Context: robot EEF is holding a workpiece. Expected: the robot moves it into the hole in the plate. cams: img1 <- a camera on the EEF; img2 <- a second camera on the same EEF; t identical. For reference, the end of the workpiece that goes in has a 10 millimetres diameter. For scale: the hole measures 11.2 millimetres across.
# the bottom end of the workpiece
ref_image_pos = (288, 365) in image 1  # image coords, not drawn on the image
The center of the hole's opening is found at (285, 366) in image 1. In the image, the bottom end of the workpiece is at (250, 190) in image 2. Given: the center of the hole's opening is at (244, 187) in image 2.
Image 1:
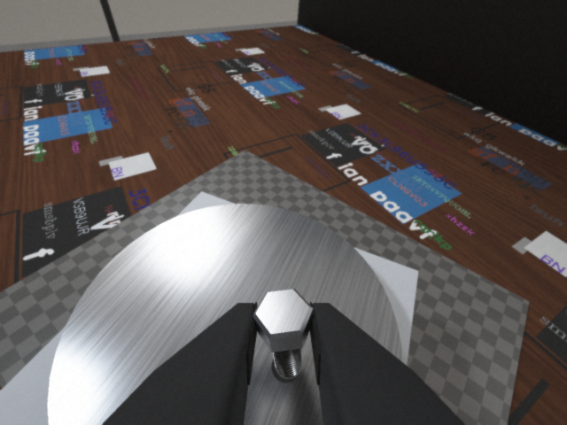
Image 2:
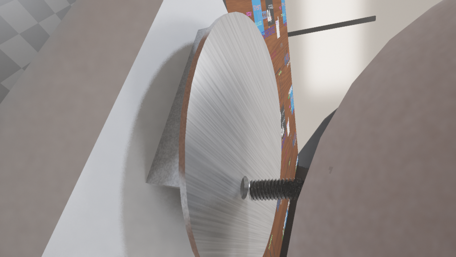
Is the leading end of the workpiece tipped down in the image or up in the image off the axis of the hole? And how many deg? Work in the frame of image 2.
Down, 8.0°
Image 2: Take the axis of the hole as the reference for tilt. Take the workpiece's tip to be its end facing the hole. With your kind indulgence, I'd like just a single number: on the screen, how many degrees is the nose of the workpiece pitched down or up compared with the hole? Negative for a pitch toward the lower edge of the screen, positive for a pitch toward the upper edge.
-8.0°
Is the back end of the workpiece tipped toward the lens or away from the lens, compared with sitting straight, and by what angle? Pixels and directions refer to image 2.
Away from the lens, 5.4°
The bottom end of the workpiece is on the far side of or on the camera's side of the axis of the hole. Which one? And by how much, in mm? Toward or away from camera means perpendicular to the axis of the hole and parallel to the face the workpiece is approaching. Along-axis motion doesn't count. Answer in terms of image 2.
Camera's side, 0.3 mm
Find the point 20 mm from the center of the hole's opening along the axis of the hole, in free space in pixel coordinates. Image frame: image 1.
(289, 347)
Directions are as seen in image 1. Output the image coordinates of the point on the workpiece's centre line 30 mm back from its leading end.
(283, 321)
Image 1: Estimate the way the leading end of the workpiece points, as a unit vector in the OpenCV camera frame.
[0.06, 0.78, 0.62]
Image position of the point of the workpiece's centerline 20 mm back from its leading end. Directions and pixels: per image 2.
(293, 188)
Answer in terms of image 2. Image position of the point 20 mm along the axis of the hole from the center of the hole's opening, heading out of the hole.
(286, 192)
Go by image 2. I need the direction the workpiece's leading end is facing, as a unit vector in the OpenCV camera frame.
[-0.95, 0.12, 0.30]
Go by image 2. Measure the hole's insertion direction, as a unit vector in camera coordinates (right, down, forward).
[-0.91, 0.01, 0.42]
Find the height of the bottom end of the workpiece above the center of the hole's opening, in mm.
3.2 mm
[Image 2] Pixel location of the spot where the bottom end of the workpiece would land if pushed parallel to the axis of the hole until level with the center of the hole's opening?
(244, 189)
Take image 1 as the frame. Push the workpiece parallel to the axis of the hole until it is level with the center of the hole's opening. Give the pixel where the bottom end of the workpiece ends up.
(288, 368)
